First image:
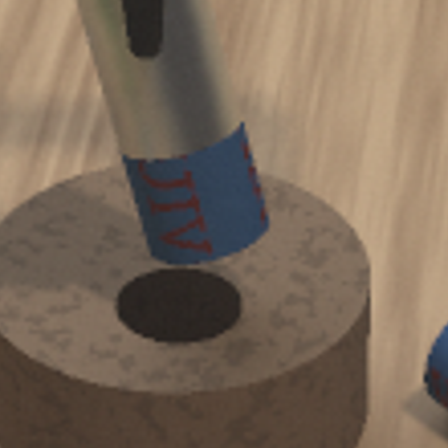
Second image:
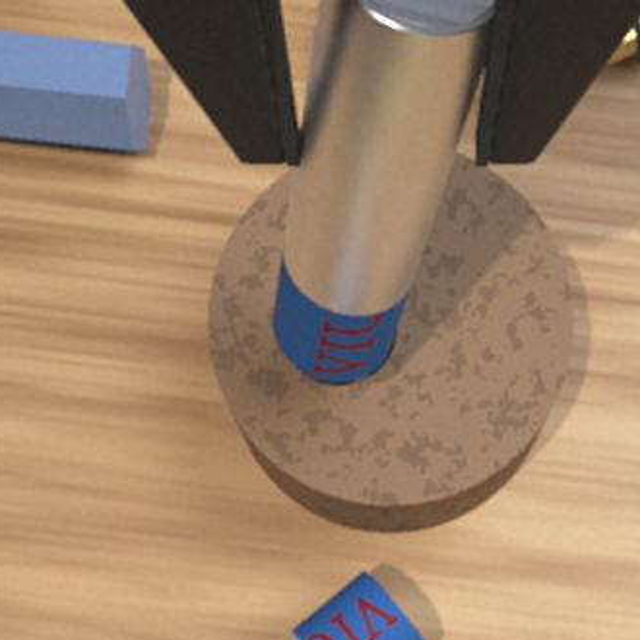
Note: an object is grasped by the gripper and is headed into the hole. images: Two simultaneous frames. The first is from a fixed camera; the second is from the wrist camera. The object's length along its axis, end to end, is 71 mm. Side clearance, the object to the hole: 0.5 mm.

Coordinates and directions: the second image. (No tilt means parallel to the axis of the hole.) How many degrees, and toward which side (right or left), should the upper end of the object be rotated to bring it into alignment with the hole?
12.7° to the left
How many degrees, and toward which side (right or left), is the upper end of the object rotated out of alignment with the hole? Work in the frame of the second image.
12.7° to the right
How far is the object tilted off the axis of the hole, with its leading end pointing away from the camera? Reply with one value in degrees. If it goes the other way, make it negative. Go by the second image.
-12.5
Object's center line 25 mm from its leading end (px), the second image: [356, 230]
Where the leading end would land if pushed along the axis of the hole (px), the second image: [336, 357]
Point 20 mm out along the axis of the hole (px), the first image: [176, 206]
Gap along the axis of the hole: 14.1 mm
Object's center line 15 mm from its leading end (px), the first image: [186, 155]
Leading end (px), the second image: [332, 329]
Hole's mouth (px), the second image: [338, 327]
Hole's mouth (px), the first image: [179, 305]
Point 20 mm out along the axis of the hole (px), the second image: [333, 282]
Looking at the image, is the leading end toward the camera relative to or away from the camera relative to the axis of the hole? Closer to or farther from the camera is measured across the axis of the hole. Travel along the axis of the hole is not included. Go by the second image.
Toward
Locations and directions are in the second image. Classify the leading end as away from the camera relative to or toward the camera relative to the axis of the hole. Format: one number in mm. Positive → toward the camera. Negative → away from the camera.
5.5
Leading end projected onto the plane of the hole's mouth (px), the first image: [211, 306]
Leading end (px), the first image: [210, 237]
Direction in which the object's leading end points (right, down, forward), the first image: [0.20, 0.79, 0.58]
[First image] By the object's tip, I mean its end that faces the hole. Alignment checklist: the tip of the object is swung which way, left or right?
right
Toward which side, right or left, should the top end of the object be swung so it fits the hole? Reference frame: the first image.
right
